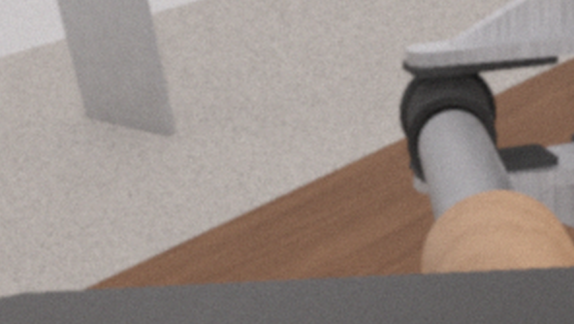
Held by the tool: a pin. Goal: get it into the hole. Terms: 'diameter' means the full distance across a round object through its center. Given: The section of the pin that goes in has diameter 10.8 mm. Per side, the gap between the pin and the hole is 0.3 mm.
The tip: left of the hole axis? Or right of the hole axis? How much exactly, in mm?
left, 0.3 mm
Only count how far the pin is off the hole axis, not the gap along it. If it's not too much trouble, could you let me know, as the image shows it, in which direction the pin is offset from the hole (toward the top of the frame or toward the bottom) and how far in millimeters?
Toward the top of the frame, 2.2 mm
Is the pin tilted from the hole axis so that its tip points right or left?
left
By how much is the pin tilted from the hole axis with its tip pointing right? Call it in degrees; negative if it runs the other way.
-3
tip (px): (453, 145)
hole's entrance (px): (452, 142)
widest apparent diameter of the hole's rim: 69 px
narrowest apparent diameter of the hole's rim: 67 px
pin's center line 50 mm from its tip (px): (493, 257)
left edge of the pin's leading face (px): (418, 145)
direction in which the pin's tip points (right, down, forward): [-0.04, -0.41, 0.91]
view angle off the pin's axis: 15°
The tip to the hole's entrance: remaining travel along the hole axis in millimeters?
Hard to tell from nearly end-on: roughly 5 to 23 mm. A side view would settle it.
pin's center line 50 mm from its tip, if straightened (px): (471, 258)
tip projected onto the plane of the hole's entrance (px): (451, 128)
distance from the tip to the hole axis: 2.2 mm
